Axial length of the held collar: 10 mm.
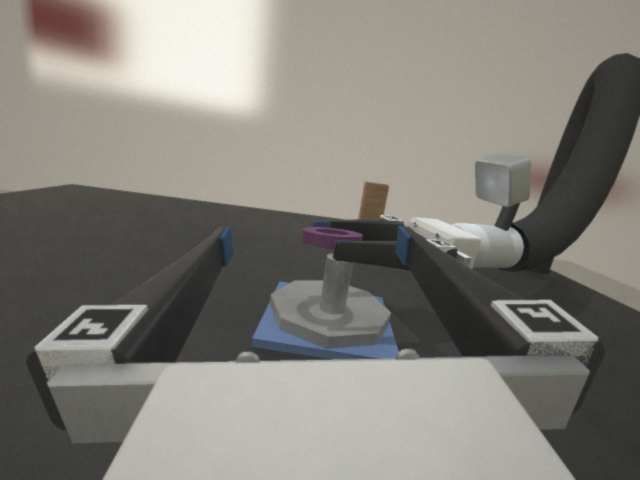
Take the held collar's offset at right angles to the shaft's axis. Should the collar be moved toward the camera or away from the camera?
away from the camera
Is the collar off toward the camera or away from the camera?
toward the camera
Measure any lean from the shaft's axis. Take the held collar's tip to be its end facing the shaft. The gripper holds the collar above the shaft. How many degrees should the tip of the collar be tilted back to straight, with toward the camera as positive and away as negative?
-6°
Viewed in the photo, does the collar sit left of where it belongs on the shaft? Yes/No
Yes
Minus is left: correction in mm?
10.1 mm
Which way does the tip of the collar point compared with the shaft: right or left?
Right
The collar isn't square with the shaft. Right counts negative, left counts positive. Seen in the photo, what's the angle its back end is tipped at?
3°
